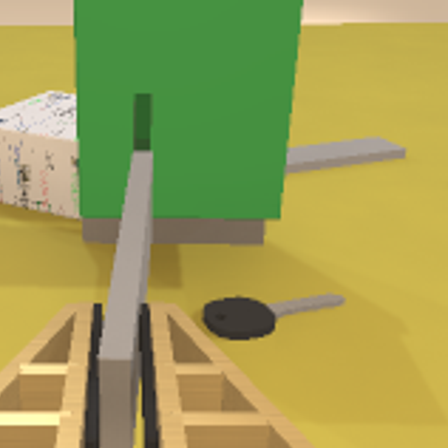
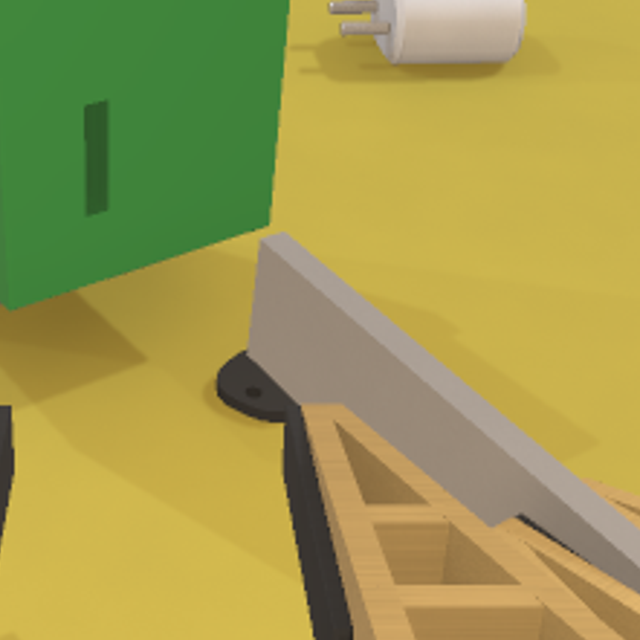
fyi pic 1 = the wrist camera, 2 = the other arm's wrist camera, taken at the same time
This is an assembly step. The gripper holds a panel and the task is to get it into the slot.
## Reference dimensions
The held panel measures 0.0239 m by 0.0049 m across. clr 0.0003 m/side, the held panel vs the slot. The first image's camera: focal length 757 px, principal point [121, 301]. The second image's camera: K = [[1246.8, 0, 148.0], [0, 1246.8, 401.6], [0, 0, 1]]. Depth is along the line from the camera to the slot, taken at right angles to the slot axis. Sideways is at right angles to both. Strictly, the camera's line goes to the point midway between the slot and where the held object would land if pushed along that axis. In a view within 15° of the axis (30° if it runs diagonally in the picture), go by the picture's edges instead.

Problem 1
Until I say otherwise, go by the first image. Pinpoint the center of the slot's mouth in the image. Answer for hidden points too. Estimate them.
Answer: [142, 132]
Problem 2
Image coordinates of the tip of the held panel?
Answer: [142, 196]
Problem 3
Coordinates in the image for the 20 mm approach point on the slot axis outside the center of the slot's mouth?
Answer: [142, 151]
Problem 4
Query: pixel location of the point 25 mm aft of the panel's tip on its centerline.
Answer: [137, 240]
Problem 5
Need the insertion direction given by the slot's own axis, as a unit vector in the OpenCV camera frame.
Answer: [0.03, -0.48, 0.88]
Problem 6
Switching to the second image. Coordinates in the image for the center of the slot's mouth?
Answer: [96, 159]
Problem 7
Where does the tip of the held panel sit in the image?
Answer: [264, 294]
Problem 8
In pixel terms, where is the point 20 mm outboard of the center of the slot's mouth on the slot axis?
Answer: [151, 202]
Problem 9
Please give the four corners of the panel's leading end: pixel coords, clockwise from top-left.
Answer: [259, 238], [283, 230], [269, 345], [246, 353]
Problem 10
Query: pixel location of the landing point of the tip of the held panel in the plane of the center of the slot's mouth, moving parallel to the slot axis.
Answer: [97, 163]
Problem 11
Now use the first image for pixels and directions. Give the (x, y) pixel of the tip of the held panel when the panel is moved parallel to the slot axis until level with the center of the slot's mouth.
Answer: [142, 135]
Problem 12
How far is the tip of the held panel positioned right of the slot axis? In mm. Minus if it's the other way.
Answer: 0.2
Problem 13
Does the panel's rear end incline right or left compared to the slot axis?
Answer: left
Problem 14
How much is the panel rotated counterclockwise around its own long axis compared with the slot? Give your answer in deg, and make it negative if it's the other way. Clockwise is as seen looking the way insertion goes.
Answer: 0
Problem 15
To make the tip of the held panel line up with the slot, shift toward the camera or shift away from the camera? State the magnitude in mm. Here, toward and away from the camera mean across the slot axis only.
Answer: 0.9 mm toward
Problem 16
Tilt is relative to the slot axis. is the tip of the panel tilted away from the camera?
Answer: no
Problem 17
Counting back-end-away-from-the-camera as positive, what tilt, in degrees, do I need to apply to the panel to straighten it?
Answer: -2 degrees
